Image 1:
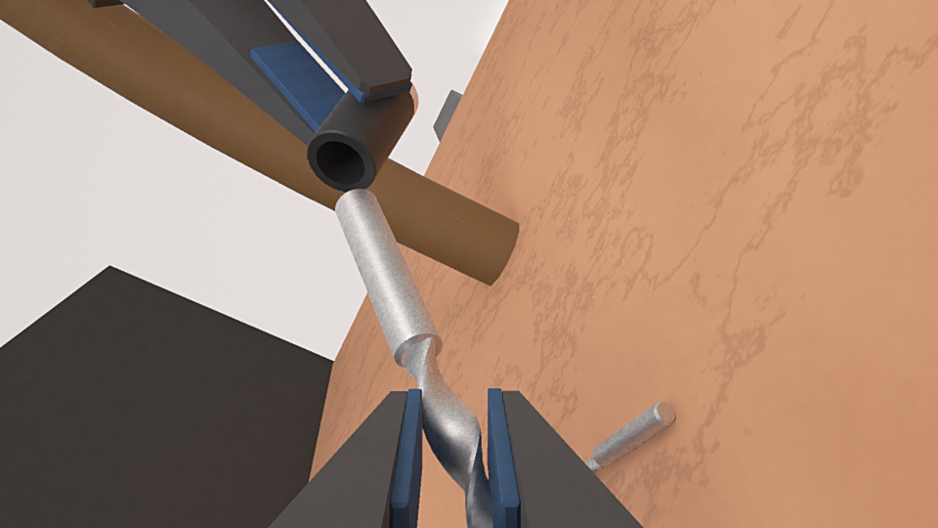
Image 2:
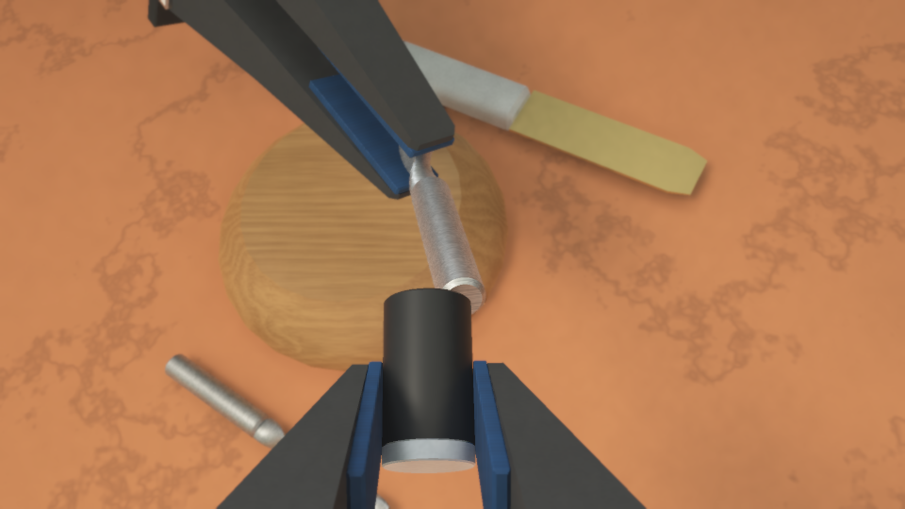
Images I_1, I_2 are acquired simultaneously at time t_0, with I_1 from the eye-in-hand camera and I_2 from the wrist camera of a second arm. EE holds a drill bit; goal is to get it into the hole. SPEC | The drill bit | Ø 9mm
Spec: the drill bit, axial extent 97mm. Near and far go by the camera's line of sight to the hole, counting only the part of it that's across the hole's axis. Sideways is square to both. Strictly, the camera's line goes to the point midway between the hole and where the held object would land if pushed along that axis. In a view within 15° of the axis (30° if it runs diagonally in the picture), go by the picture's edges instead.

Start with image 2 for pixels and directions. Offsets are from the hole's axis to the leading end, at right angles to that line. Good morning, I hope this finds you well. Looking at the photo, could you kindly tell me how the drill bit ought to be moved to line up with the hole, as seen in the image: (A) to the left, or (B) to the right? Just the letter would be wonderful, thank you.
A

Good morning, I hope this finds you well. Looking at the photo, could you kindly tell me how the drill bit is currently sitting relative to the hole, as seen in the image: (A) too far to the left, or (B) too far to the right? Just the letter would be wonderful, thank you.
B

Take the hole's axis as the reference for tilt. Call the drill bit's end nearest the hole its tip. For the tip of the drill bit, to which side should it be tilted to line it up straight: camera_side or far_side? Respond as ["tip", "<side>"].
["tip", "far_side"]

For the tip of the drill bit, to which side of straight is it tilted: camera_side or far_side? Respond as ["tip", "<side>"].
["tip", "camera_side"]

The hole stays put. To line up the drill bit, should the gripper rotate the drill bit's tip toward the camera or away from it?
Rotate the tip 36° away from the camera.

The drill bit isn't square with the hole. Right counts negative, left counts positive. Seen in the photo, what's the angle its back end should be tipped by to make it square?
-8°

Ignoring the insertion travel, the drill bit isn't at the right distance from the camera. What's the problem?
It's too far from the camera.

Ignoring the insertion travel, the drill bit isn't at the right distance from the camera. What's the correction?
Bring it closer to the camera.

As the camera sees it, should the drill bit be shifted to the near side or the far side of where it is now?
the near side
